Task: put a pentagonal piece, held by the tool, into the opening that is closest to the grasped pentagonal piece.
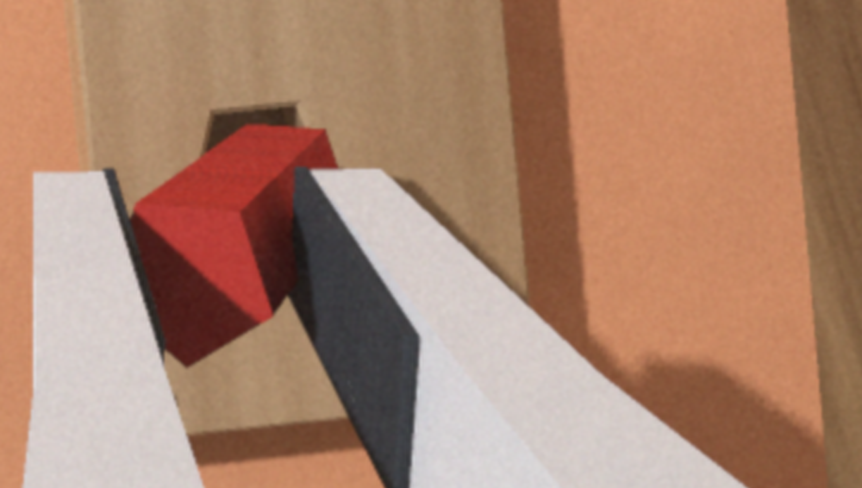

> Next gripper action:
Swing the pentagonal piece's tail end 26° to the right, pivoting on its leading end. Twist it 5° anticlockwise, as seen from its tail end. Shift the pentagonal piece 0.7 mm toward the bottom of the picture. Then guide it straight in.
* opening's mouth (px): (261, 167)
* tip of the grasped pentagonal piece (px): (286, 179)
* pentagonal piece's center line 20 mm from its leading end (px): (251, 214)
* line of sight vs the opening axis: 17°
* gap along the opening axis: 13.0 mm
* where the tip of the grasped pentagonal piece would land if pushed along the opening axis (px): (259, 162)
